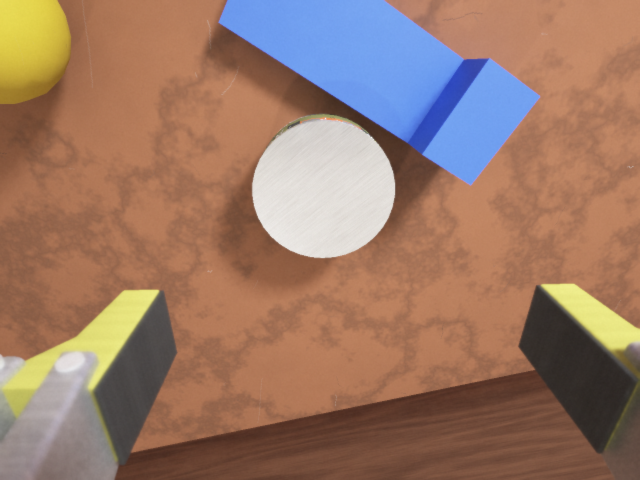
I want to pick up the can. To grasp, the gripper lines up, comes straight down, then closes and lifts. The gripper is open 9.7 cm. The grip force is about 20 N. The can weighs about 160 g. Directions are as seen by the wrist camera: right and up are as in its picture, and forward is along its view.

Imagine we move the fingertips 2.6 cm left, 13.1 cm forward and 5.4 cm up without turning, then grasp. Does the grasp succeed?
No

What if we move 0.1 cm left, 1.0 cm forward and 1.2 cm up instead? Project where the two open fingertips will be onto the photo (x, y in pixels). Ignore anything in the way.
(180, 275) and (504, 271)

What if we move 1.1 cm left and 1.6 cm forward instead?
(158, 310) and (463, 306)

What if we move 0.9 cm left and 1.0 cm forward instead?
(154, 315) and (478, 310)

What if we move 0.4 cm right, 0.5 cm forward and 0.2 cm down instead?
(190, 325) and (530, 319)

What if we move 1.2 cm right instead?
(214, 322) and (568, 316)

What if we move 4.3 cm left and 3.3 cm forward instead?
(87, 302) and (357, 298)
